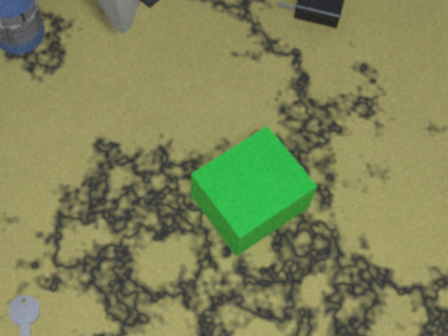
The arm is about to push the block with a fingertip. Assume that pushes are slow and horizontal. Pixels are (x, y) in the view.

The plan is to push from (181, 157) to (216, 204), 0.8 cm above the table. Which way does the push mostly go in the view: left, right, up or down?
down

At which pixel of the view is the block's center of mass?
(251, 191)

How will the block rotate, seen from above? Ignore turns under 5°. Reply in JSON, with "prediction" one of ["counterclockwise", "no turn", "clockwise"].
{"prediction": "counterclockwise"}
